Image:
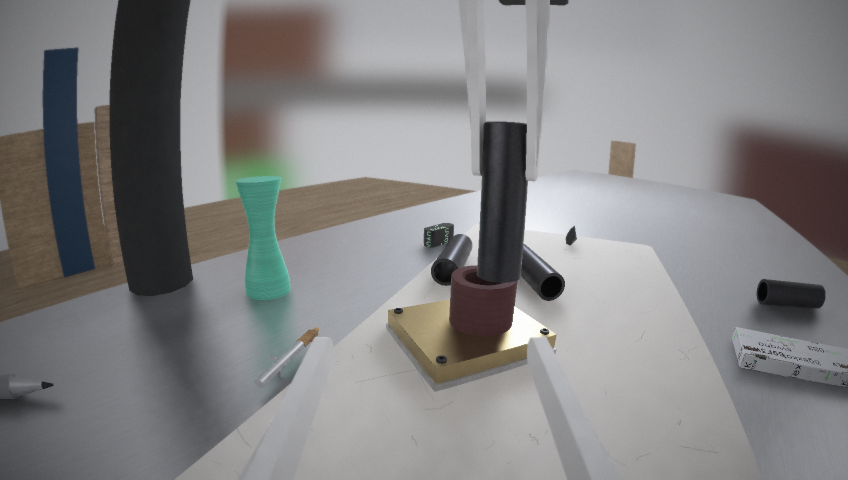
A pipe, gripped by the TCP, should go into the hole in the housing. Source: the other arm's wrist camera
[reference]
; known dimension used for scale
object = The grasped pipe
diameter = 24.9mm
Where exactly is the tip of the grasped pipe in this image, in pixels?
(498, 275)

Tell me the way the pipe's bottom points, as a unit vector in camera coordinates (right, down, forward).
[-0.02, 0.97, 0.24]

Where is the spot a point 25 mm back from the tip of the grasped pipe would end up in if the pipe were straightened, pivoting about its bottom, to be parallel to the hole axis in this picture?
(502, 232)

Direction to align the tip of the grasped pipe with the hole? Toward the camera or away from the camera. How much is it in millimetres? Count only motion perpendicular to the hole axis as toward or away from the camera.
19.2 mm away

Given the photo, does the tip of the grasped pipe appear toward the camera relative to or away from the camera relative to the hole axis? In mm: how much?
19.2 mm toward

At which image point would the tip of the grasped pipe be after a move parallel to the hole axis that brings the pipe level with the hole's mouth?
(497, 289)

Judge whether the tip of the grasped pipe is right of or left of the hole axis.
right

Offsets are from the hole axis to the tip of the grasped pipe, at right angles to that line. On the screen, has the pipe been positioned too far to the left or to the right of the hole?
It has been positioned too far to the right.

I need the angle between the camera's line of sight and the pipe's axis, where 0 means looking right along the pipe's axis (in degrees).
72

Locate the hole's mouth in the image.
(484, 276)

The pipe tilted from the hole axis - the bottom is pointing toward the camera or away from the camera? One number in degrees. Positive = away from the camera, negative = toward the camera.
-3

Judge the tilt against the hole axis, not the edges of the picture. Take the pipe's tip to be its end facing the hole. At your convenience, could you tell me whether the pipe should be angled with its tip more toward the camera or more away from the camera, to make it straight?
Away

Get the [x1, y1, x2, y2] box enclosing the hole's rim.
[464, 269, 504, 284]

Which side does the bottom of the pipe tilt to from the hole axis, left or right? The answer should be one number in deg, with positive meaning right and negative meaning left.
0

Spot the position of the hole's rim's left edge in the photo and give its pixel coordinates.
(464, 274)
